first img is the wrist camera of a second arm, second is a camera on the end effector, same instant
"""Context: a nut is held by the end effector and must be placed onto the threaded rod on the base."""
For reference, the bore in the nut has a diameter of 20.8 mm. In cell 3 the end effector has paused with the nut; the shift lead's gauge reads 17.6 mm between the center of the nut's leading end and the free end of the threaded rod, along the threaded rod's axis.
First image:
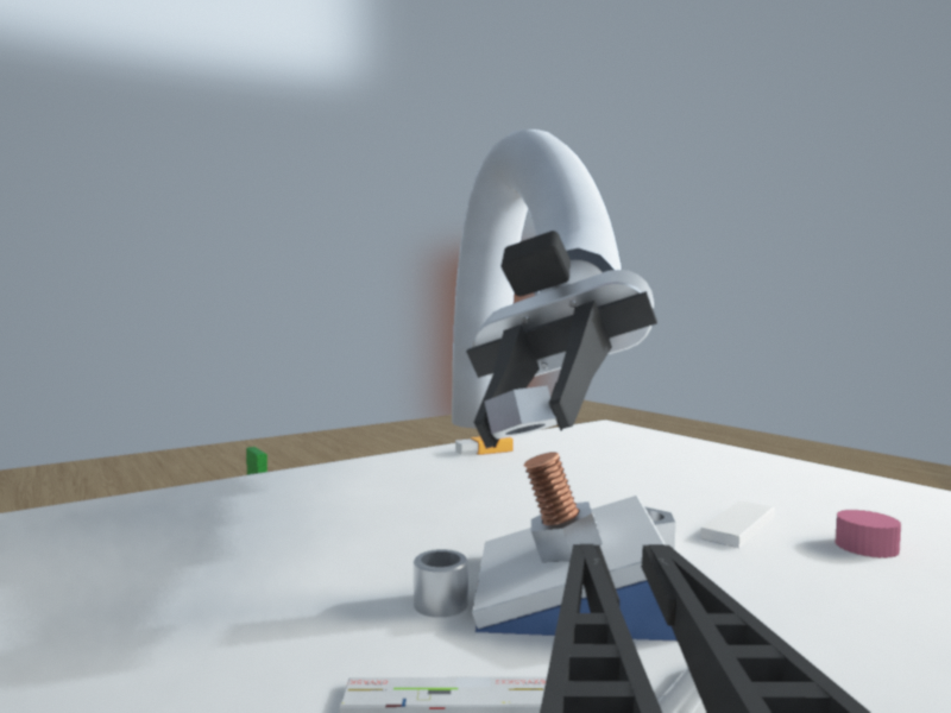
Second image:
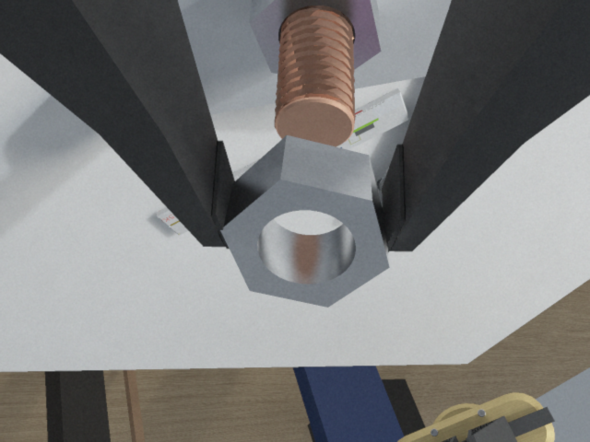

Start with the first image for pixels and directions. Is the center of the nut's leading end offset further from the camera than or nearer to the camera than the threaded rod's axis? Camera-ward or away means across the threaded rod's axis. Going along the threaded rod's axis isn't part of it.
Nearer
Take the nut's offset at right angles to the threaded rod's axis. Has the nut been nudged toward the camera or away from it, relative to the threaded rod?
Toward it
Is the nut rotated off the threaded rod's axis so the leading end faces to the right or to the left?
Left
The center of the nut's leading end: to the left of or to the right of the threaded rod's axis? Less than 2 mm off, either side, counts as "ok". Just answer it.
Left
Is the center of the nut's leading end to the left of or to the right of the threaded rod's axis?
Left
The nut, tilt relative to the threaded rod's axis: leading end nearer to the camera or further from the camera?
Nearer
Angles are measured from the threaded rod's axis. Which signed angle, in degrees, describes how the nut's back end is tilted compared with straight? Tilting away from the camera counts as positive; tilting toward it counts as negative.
+19°
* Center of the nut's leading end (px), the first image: (525, 429)
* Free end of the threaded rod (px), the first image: (540, 458)
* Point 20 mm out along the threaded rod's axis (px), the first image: (528, 421)
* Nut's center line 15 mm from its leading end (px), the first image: (518, 400)
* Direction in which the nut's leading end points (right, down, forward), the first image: [0.21, 0.94, -0.27]
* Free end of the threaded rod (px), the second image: (314, 128)
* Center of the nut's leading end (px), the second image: (309, 201)
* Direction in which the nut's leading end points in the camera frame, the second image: [0.06, -0.63, 0.78]
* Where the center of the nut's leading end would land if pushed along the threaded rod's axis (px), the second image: (311, 142)
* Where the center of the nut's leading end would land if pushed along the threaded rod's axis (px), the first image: (536, 462)
